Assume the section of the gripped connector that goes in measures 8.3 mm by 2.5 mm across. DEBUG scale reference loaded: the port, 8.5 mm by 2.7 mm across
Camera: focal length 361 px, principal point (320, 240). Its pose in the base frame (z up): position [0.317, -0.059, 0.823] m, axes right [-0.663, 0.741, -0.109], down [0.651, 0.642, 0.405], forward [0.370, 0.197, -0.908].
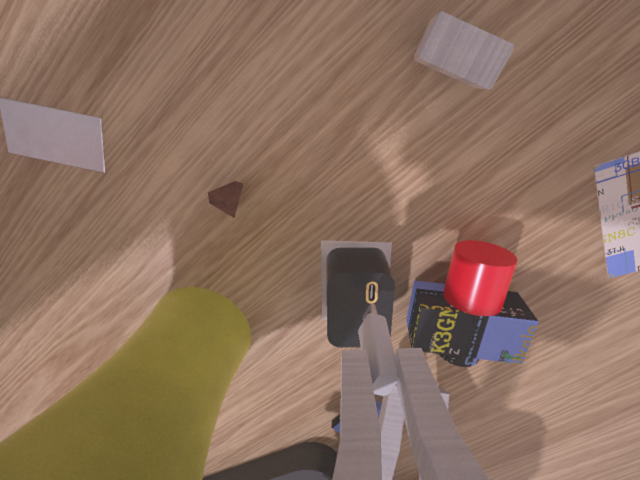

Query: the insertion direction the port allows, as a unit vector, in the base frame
[0.07, -0.07, -0.99]
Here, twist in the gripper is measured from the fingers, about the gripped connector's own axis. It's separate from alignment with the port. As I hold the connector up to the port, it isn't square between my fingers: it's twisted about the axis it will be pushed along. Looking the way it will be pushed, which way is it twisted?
Clockwise
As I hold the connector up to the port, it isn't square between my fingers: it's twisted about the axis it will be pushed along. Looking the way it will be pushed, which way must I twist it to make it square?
Counterclockwise
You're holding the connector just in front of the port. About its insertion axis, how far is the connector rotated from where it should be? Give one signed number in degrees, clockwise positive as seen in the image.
+21.8°
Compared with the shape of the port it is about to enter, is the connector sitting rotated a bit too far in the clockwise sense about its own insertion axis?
Yes
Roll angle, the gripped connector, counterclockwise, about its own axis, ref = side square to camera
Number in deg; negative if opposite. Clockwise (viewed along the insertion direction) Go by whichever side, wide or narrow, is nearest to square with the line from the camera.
-33.6
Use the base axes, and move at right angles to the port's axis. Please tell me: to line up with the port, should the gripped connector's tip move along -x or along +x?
-x
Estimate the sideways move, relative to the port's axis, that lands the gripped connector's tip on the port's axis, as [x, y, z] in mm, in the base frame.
[-2.5, 1.0, -0.2]
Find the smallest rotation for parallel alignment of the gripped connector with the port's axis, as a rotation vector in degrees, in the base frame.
[6, -4, 1]
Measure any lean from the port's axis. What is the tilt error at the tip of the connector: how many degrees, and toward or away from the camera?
6.9° toward the camera
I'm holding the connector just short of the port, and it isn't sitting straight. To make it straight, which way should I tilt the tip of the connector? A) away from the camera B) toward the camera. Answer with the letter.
A
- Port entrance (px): (371, 292)
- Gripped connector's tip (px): (369, 311)
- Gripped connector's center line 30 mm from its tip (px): (382, 375)
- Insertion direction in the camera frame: [0.01, -0.41, 0.91]
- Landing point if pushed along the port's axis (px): (365, 295)
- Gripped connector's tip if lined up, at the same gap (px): (375, 308)
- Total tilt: 6.9°
